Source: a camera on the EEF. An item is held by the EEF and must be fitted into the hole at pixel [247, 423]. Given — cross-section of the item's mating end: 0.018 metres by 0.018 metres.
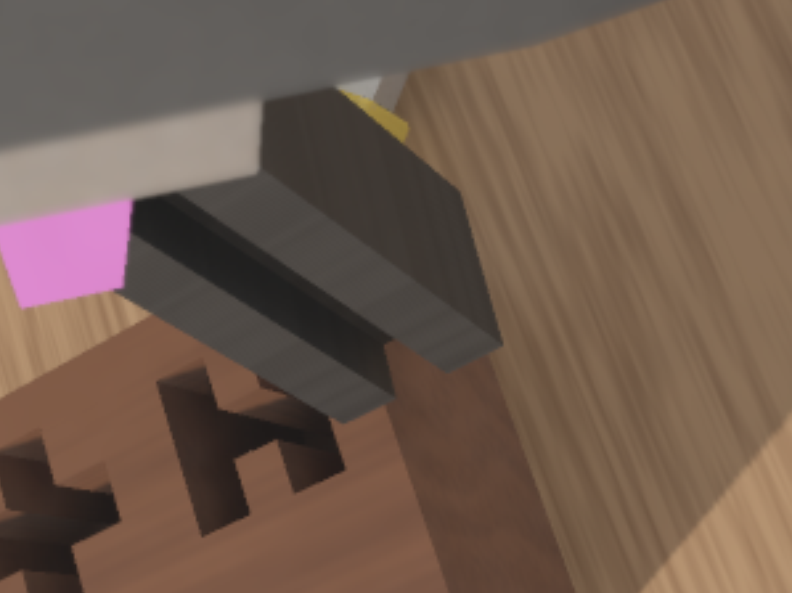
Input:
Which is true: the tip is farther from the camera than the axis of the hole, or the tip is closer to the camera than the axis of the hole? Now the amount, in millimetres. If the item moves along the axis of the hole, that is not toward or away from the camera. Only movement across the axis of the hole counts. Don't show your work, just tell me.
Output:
15 mm closer

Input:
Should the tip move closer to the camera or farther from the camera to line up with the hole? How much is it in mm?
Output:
15 mm farther

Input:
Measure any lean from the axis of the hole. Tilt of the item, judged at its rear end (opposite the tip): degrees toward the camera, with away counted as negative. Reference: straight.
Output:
-9°

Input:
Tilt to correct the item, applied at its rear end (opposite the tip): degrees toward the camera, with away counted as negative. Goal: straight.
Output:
9°

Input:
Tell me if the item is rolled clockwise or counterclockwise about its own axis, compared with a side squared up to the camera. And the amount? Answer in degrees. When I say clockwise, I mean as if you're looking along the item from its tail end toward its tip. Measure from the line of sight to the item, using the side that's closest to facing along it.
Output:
34° clockwise
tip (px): [402, 308]
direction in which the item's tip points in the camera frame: [0.60, 0.31, 0.73]
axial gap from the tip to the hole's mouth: 3 mm
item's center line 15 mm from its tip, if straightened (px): [327, 277]
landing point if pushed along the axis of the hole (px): [416, 314]
